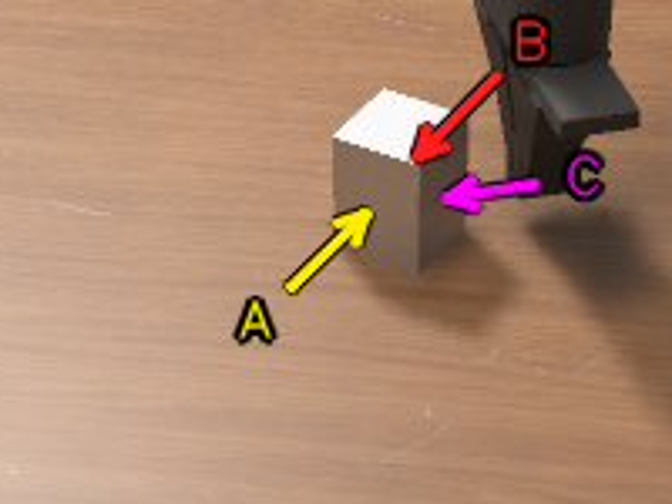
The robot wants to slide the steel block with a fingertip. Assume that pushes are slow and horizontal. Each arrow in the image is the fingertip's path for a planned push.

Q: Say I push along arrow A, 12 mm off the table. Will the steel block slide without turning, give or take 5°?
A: No.
